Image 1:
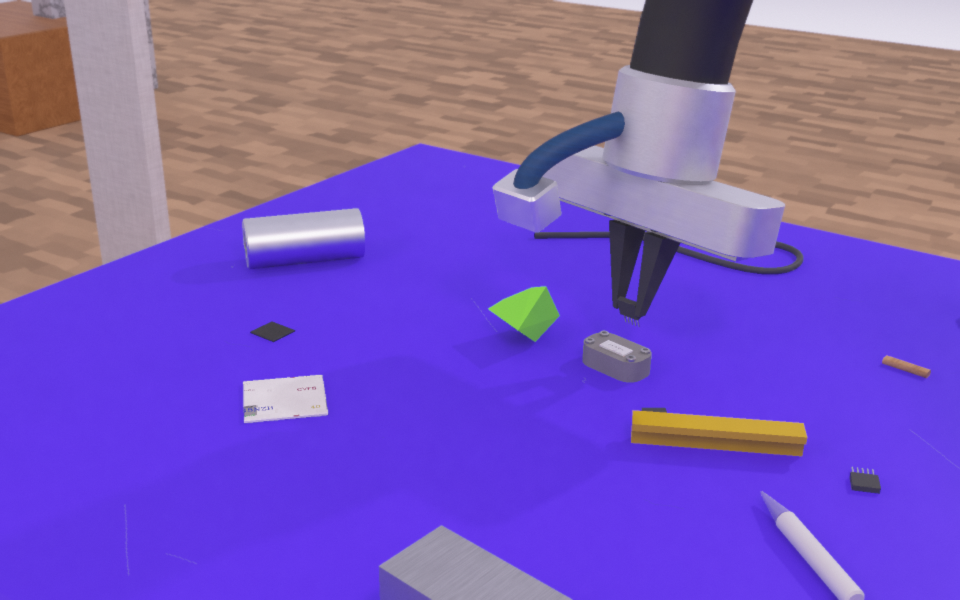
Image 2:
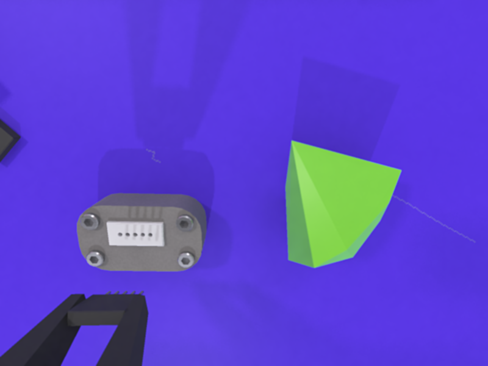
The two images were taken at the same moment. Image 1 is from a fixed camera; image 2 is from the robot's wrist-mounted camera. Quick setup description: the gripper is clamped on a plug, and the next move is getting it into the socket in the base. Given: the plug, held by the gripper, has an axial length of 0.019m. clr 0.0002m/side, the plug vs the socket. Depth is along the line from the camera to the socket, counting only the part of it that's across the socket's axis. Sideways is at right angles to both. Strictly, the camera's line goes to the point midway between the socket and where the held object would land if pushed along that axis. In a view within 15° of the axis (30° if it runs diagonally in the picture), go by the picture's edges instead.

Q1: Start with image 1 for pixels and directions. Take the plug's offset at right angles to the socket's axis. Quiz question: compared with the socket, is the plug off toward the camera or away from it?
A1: Away from it
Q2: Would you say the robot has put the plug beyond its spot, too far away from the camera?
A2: Yes
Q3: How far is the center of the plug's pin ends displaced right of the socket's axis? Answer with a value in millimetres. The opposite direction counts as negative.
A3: 9.0
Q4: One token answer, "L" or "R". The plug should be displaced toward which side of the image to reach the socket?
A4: L
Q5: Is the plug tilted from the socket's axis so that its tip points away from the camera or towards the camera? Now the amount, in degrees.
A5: 15 degrees away
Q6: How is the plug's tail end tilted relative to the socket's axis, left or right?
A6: left
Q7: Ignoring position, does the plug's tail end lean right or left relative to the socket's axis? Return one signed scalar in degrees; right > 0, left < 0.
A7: -13
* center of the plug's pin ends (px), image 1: x=632, y=324
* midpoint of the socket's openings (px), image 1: x=616, y=346
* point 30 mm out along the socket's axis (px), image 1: x=619, y=301
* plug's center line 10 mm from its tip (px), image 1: x=629, y=311
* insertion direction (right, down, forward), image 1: [-0.01, 0.91, 0.42]
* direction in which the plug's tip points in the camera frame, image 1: [0.25, 0.76, 0.60]
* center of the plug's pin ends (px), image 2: x=126, y=292
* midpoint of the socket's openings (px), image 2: x=135, y=235
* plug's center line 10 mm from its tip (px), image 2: x=112, y=304
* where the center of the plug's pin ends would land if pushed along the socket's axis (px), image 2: x=138, y=272
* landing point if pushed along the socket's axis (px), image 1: x=631, y=339
